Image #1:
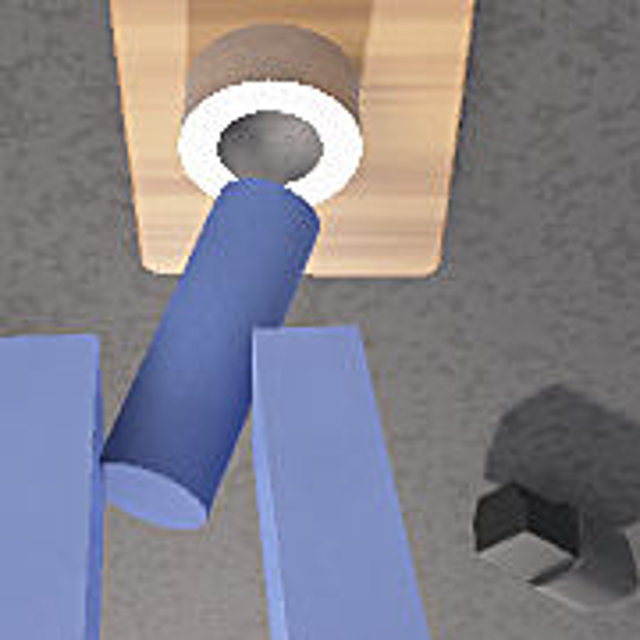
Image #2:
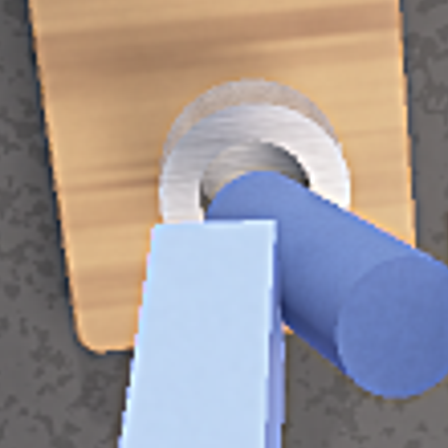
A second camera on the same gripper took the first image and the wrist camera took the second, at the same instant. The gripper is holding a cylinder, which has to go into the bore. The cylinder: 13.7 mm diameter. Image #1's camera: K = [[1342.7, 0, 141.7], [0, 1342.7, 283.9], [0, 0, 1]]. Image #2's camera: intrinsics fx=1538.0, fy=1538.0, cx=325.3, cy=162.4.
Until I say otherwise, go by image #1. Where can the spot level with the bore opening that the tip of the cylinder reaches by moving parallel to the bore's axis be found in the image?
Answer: (269, 149)
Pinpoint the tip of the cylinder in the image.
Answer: (267, 214)
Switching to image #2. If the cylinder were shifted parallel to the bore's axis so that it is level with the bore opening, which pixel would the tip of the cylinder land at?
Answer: (255, 195)
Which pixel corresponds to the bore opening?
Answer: (255, 195)
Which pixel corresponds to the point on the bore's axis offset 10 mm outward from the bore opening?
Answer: (258, 223)
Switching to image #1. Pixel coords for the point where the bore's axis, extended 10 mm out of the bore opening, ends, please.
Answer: (268, 204)
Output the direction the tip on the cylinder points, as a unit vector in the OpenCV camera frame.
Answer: [0.37, -0.78, 0.51]
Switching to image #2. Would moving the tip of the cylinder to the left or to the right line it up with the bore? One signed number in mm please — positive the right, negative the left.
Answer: 0
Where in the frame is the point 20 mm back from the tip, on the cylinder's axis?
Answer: (321, 270)
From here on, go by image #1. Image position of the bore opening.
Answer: (269, 149)
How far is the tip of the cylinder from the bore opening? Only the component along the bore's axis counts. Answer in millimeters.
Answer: 12 mm
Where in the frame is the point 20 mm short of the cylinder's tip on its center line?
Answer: (214, 342)
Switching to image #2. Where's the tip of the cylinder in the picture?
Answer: (259, 228)
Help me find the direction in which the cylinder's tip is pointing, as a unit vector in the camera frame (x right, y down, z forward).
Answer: [-0.37, -0.18, 0.91]
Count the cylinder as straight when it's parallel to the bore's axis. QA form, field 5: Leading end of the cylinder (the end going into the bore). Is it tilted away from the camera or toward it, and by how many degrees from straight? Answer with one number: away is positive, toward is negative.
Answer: 5°
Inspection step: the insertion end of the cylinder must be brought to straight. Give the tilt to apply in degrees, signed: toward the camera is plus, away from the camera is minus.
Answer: 5°
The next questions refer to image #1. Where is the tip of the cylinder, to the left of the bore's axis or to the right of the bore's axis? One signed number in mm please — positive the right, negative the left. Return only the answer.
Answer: 0
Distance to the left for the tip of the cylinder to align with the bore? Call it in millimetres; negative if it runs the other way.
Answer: 0
